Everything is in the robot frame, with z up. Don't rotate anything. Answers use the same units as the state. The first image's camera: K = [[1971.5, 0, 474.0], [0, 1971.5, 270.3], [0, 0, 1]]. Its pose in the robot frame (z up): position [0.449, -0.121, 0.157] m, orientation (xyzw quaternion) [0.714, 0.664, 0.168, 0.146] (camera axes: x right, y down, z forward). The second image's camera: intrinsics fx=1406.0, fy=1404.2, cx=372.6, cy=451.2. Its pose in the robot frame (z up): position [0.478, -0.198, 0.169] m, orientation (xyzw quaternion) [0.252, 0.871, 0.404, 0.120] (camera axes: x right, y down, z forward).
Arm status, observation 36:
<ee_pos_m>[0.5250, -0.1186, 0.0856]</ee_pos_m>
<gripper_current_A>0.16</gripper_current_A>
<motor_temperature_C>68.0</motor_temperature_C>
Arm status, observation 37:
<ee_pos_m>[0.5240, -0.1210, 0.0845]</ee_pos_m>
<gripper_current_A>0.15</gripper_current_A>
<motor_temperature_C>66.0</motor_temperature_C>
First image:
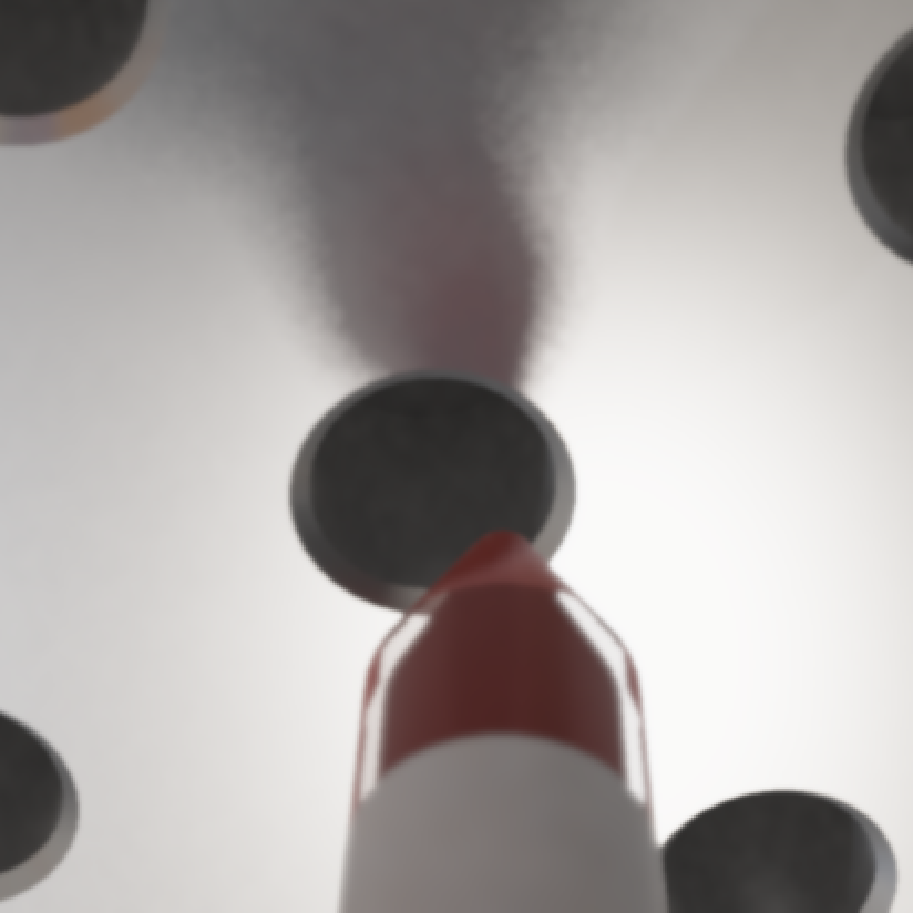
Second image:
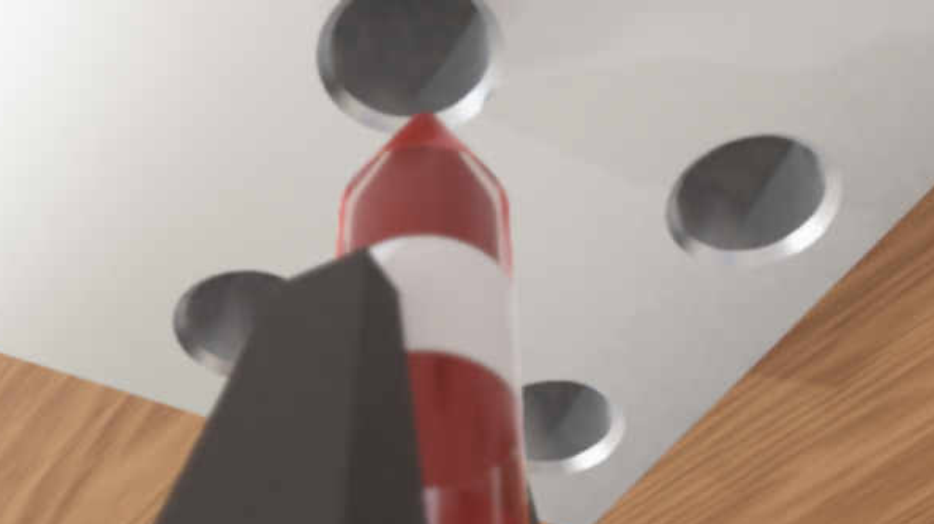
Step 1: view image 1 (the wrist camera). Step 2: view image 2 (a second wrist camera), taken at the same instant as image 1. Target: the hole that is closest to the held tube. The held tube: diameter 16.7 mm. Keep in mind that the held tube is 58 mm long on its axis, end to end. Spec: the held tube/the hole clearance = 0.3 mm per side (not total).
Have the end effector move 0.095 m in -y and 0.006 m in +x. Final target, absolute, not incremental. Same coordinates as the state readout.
[0.5300, -0.2160, 0.0845]
